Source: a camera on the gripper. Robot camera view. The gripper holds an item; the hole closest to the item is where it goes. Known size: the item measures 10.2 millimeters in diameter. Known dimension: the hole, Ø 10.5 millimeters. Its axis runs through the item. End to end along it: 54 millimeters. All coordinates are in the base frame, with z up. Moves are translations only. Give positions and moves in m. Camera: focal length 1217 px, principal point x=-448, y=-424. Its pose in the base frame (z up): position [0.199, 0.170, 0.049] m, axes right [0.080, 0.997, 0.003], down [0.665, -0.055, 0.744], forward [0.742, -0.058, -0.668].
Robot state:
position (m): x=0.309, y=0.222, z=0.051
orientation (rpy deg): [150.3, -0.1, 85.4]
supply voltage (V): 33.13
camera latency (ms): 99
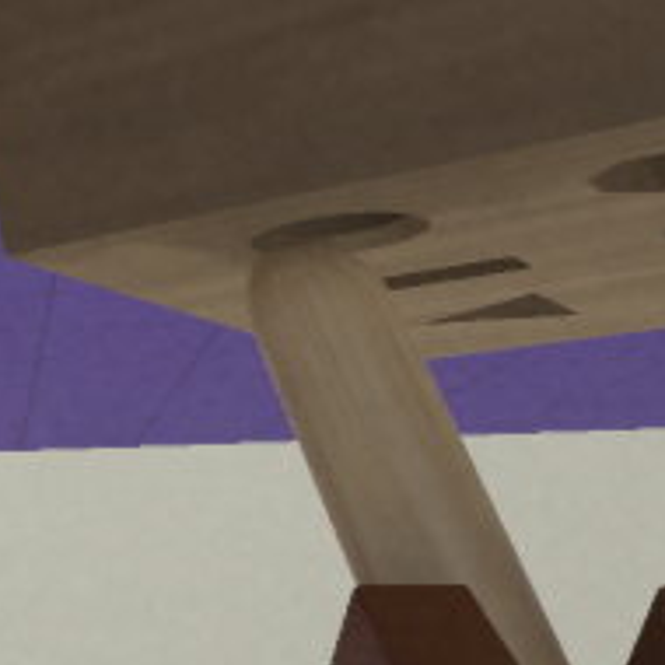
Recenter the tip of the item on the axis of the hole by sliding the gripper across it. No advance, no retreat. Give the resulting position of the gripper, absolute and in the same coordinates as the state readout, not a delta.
x=0.308, y=0.225, z=0.051
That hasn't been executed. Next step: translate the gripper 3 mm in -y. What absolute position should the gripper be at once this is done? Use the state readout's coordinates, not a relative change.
x=0.309, y=0.219, z=0.051
